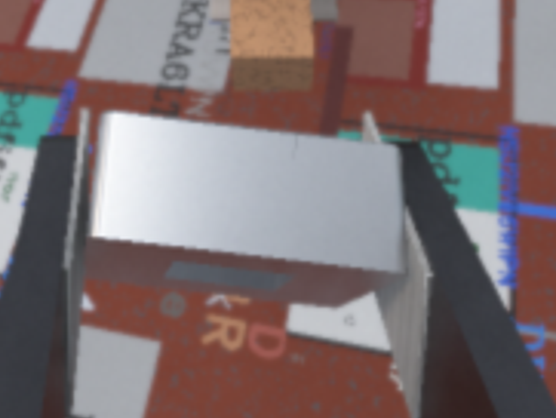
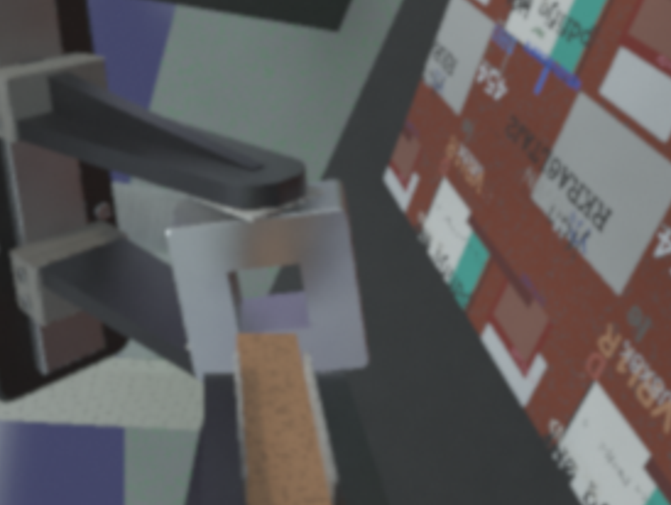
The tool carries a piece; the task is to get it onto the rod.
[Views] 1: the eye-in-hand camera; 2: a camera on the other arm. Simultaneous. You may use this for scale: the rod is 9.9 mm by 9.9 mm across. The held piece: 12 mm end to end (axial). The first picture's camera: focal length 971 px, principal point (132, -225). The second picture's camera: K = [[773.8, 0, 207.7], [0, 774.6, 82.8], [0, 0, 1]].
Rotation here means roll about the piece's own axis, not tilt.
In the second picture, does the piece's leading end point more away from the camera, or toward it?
Toward

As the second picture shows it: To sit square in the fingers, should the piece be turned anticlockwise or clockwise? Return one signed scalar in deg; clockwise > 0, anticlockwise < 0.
+4

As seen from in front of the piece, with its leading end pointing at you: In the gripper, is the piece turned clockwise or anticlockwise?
Anticlockwise
